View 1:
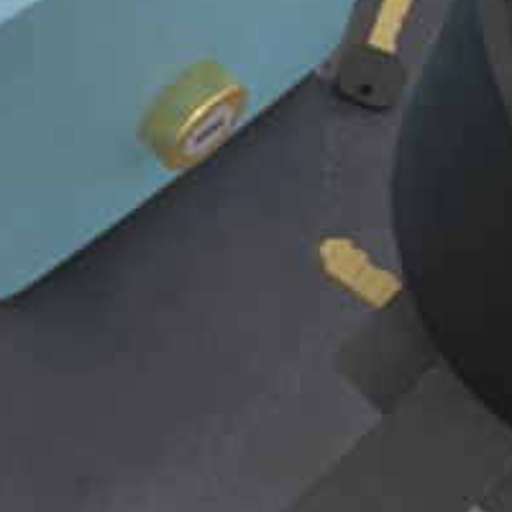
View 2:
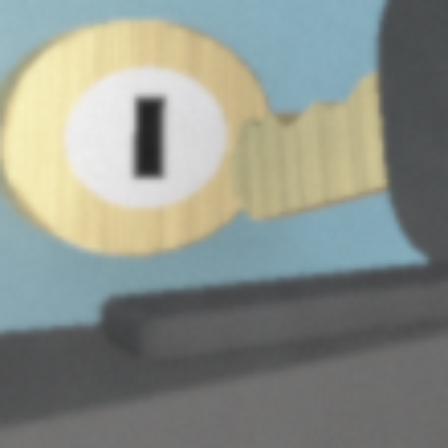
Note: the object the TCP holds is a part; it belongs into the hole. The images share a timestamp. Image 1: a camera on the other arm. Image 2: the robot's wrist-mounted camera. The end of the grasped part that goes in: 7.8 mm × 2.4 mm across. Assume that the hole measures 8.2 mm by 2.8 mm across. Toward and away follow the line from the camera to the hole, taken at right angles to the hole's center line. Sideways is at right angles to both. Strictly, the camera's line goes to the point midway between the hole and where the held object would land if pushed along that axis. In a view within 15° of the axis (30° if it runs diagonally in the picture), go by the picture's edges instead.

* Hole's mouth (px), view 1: (209, 131)
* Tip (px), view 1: (322, 245)
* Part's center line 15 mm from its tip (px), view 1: (384, 290)
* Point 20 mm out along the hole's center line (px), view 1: (276, 195)
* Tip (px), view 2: (246, 173)
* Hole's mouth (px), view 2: (149, 137)
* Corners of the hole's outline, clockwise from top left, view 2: (133, 95), (166, 96), (164, 178), (132, 179)
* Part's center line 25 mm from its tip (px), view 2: (414, 119)
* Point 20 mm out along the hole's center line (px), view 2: (214, 144)
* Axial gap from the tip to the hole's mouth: 34 mm
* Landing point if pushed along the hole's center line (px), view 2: (126, 156)
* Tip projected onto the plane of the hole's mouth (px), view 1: (203, 131)
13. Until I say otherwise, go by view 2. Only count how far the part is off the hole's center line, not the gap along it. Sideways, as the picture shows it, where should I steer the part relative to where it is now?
Further right
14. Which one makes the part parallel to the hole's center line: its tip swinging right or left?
Right
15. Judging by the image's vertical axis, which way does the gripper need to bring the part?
Up
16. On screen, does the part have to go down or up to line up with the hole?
Up
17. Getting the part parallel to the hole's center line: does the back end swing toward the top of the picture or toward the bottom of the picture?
Down
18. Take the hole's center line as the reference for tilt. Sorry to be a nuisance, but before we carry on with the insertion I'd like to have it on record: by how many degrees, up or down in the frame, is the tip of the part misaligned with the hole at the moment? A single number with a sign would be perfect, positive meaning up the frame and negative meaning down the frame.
-10°
